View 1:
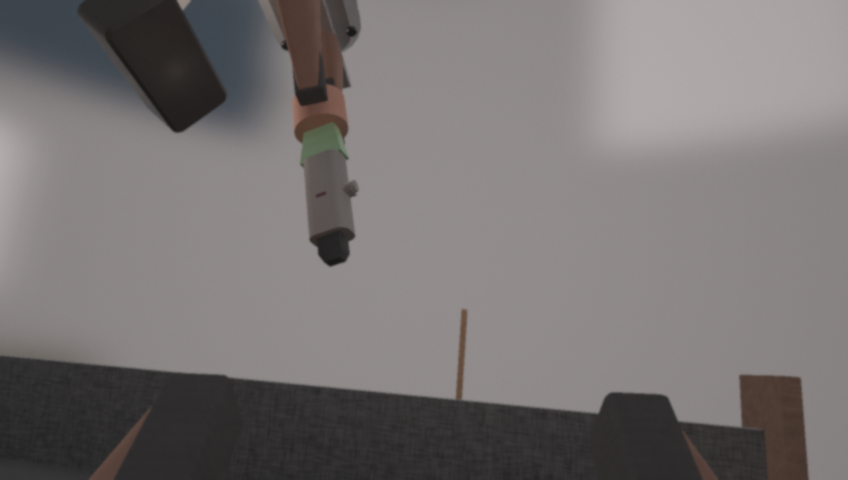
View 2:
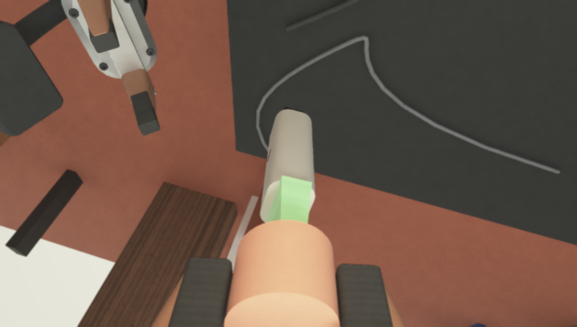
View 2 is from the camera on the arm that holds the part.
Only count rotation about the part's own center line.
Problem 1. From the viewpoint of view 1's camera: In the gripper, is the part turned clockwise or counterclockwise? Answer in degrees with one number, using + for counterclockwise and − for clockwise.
13
